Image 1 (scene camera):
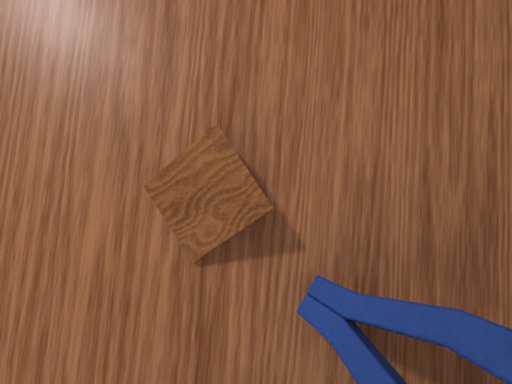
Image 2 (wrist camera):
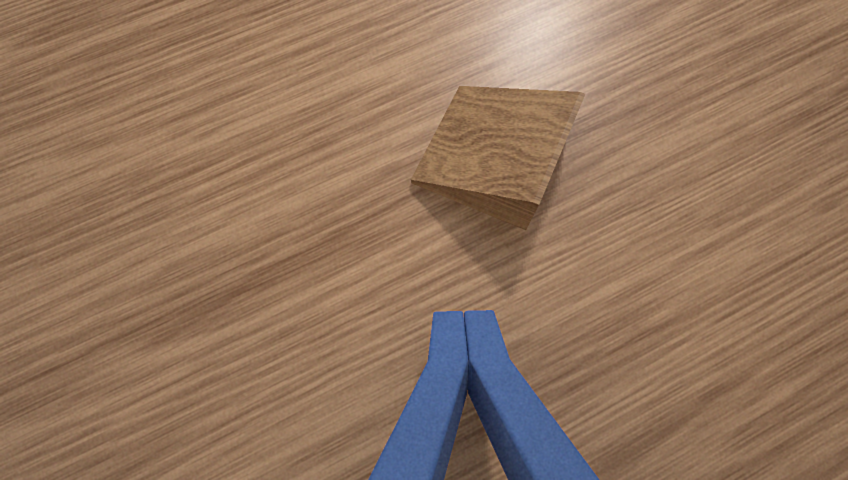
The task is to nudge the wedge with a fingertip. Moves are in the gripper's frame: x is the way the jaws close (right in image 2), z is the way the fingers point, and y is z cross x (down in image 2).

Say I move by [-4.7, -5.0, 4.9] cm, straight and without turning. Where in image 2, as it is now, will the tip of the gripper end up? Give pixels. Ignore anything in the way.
[321, 132]

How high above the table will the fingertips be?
2.0 cm

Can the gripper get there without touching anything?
Yes.
